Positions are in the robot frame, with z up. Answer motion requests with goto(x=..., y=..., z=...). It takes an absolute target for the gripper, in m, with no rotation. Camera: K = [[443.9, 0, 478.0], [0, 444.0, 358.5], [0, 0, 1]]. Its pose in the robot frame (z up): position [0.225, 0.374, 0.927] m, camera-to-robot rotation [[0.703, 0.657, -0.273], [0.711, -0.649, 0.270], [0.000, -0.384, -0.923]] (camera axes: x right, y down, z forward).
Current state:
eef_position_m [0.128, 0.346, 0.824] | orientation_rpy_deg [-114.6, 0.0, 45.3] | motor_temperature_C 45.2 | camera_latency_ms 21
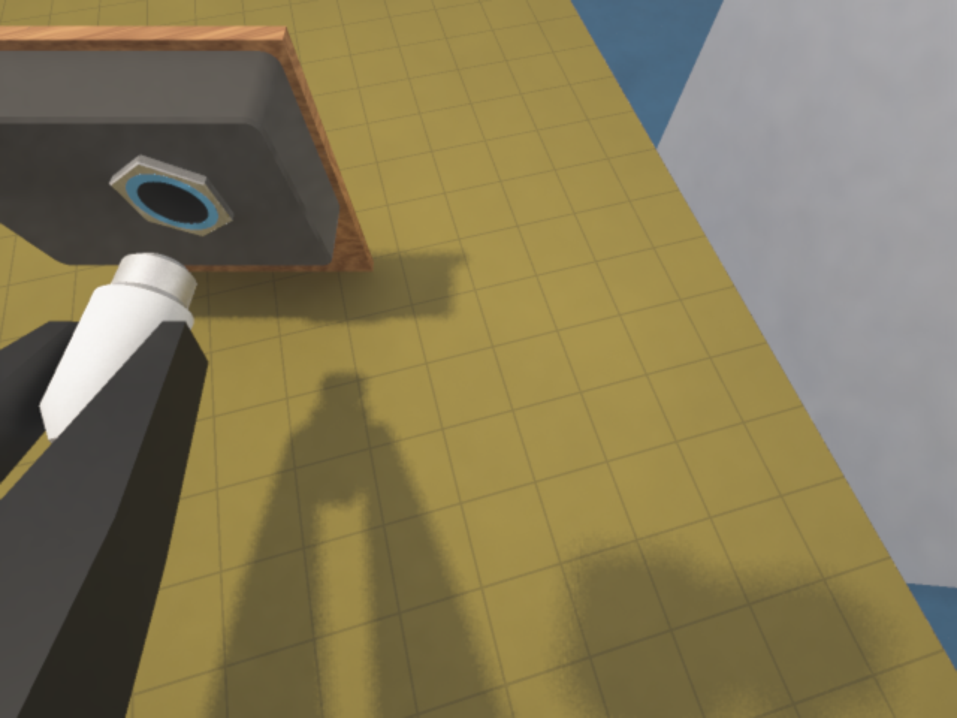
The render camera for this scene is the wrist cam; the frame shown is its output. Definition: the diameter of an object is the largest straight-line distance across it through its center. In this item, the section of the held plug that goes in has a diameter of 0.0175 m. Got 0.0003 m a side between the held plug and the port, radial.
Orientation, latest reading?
[-114.6, 0.0, 45.3]

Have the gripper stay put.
goto(x=0.128, y=0.346, z=0.824)
